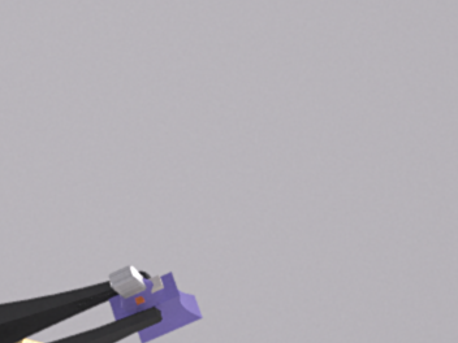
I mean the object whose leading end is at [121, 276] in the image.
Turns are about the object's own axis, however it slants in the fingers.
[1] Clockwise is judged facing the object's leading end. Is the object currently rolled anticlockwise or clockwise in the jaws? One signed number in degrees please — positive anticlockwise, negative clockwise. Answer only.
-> 4
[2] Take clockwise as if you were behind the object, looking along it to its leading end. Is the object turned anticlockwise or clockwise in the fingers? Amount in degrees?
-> clockwise, 4°
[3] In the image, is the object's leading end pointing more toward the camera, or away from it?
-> toward
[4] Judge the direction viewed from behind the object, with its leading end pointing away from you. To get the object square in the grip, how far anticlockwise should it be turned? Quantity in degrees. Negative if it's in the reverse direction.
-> 4
